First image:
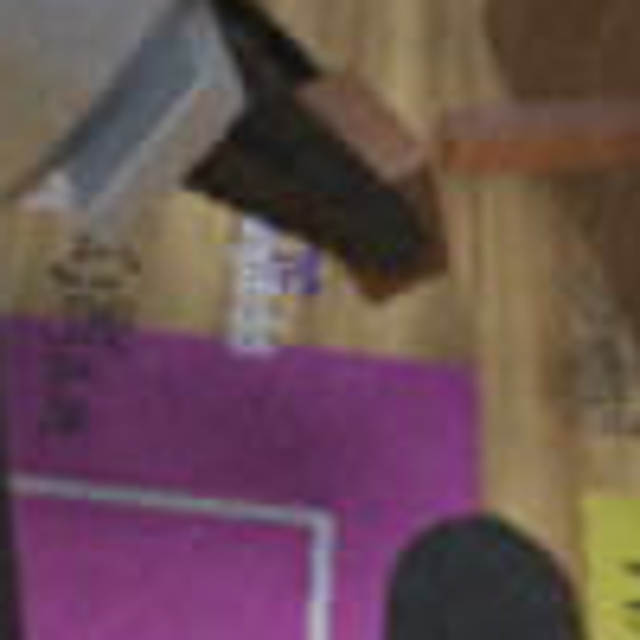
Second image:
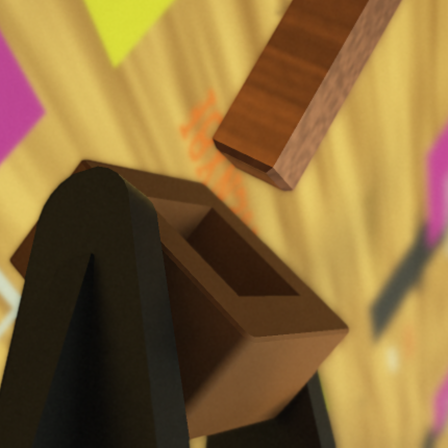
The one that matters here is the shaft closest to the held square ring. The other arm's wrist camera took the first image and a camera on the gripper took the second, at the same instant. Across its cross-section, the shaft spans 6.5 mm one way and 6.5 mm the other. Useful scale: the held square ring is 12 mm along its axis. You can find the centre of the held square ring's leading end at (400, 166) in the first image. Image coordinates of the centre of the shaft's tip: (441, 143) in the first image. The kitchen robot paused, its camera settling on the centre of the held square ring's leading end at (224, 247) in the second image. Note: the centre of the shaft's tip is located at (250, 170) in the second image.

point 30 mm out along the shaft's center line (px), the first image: (224, 157)
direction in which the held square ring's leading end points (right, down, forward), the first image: [0.88, -0.43, 0.19]
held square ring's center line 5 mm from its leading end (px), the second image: (191, 288)
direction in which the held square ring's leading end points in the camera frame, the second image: [0.59, -0.76, -0.26]
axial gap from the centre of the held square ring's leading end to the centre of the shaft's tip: 7 mm
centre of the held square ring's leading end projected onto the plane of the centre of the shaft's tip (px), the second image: (260, 183)
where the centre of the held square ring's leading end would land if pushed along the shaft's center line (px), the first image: (449, 163)
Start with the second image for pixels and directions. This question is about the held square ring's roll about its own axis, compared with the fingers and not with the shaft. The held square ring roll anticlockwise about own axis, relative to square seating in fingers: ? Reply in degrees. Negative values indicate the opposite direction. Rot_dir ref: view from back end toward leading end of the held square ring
-15.8
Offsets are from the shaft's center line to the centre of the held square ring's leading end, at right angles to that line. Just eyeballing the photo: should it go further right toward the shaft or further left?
It should go further left.
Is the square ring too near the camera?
No
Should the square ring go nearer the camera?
Yes
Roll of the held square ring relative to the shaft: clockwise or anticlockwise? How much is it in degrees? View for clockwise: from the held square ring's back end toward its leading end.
1.0 deg clockwise
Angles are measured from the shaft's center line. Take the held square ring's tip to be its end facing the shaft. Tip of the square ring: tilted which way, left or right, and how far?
8.4° to the right
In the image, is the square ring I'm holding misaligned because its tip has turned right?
Yes
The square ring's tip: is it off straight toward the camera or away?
Toward, by 20.0°.
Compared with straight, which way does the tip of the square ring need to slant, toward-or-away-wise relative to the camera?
Away from the camera
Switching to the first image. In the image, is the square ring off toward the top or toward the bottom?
Bottom
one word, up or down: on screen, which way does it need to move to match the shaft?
up
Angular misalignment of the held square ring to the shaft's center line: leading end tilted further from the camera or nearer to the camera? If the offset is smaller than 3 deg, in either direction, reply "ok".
ok
